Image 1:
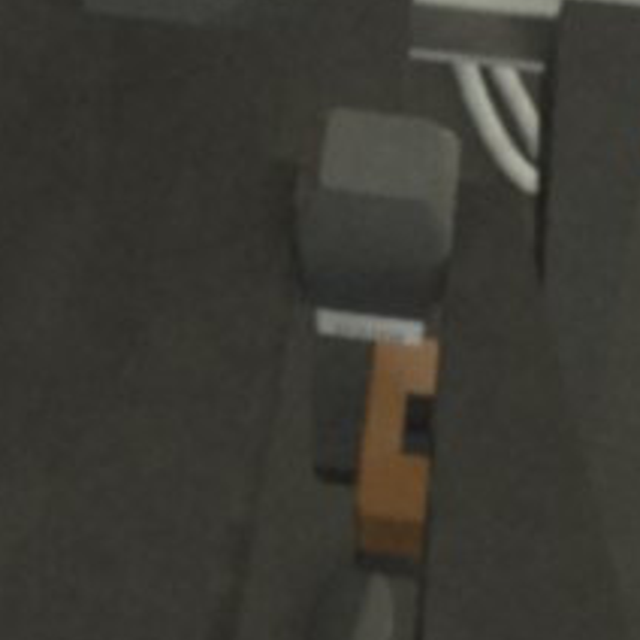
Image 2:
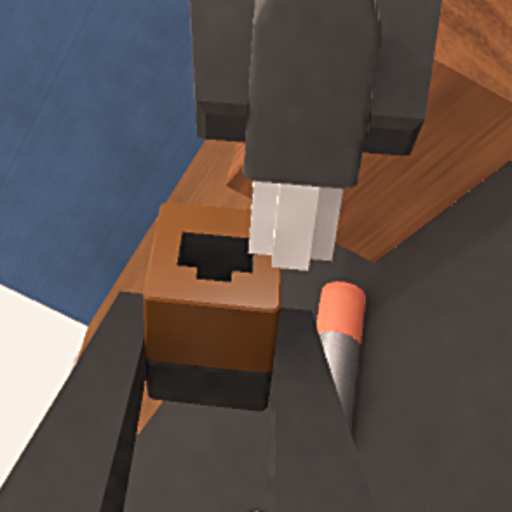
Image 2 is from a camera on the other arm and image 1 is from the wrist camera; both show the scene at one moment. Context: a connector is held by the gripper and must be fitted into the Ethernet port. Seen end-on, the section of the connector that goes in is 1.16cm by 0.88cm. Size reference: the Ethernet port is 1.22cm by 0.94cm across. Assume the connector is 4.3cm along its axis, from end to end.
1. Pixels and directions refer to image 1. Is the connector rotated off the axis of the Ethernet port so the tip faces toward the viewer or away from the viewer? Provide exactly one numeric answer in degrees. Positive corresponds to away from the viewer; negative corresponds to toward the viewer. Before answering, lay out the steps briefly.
Tip at (372, 310)
30 mm back along its center line: (376, 209)
If it were straight, that would be at (378, 191)
The difference has a component of 18.1 px toward the viewer
At about 9.56 px/mm, that's 18.1 / 9.56 = 1.9 mm
Its tail end leans asin(1.9 / 30) = 4° that way, so its tip points away from the viewer
=> 4

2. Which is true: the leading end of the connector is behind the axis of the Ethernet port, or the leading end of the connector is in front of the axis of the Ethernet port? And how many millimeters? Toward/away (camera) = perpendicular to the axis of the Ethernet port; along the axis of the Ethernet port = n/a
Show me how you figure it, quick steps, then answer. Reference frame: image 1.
Image 1: tip at (372, 310), Ethernet port at (454, 429)
Image 2: tip at (289, 241), Ethernet port at (216, 251)
Let g be the gap along the axis, d the offset away from image 1's camera, and s the offset to the right in image 1
s ≈ -11.0 mm
In image 1 it looks 10.0 mm out along the axis: 0.3 g + 0.95 d + 0.1 s = 10.0
In image 2 it looks 2.1 mm out along the axis: 0.65 g - 0.76 d + 0.05 s = 2.1
Solving: g = 13.0 mm, d = 7.6 mm
=> behind, 7.6 mm

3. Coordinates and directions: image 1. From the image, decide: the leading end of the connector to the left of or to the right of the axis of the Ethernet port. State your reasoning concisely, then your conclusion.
Tip at (372, 310), Ethernet port at (454, 429)
Gap along the axis ≈ 12.8 mm
Pushed straight in, it lands at (370, 351)
Its miss has a component of 91.6 px to the left
Scale that way ≈ 8.33 px/mm
Offset = 91.6 / 8.33 = 11.0 mm
=> left
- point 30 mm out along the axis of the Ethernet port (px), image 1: (472, 332)
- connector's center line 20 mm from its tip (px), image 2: (303, 129)
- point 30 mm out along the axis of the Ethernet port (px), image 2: (223, 107)
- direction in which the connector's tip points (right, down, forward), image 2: [-0.02, 0.85, 0.53]
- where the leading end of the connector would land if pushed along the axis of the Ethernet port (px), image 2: (282, 298)

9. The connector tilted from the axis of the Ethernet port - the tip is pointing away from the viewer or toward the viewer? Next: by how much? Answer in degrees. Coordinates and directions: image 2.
toward, 4 degrees

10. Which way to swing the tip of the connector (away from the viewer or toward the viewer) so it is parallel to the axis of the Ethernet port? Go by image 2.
away
